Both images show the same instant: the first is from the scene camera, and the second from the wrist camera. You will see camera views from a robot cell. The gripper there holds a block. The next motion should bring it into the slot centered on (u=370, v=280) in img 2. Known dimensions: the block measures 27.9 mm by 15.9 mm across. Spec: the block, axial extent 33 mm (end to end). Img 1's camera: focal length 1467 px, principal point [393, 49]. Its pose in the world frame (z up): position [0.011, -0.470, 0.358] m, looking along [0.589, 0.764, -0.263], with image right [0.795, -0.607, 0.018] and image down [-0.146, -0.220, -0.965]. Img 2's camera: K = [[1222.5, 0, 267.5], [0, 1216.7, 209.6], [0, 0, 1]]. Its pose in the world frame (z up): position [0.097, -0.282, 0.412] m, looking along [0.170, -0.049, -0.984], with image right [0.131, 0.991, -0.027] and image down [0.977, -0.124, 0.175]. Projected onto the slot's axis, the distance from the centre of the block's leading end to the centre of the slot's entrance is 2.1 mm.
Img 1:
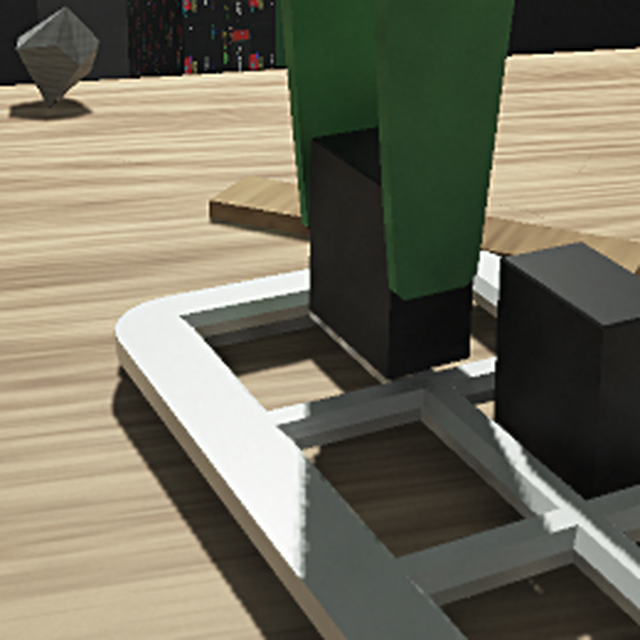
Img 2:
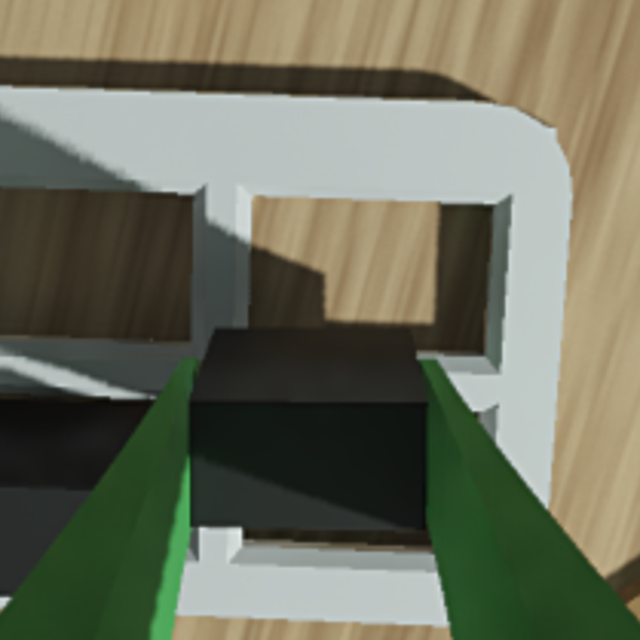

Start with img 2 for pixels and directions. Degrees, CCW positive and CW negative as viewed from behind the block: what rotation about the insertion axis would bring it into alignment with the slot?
-2°
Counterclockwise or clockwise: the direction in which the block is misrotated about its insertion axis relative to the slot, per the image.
counterclockwise
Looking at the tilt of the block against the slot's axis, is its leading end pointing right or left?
right
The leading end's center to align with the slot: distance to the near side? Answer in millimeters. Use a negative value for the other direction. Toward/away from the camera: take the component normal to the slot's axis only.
13
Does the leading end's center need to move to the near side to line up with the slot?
yes
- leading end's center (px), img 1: [386, 335]
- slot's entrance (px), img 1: [290, 344]
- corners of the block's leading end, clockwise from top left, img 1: [311, 312], [385, 295], [465, 359], [388, 380]
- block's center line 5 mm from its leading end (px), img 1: [387, 308]
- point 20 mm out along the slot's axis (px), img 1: [290, 236]
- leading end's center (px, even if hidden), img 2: [312, 380]
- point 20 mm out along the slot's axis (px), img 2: [379, 316]
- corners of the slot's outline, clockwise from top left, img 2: [250, 197], [497, 206], [487, 361], [246, 352]
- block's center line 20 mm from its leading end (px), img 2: [309, 429]
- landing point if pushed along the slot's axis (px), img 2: [312, 375]
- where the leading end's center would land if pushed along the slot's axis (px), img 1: [386, 346]
